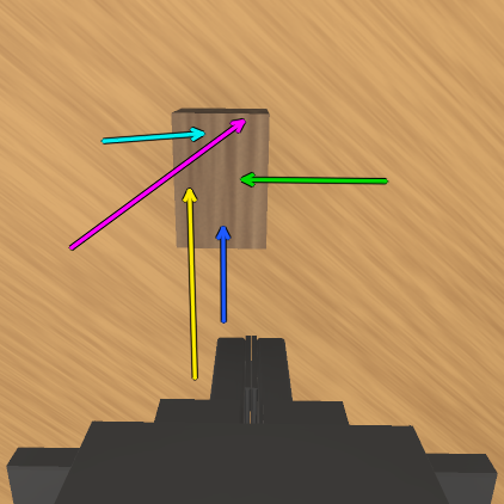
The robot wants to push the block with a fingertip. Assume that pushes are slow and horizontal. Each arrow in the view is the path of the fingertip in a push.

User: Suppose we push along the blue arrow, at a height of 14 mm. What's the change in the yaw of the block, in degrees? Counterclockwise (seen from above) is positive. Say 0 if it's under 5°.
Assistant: 0
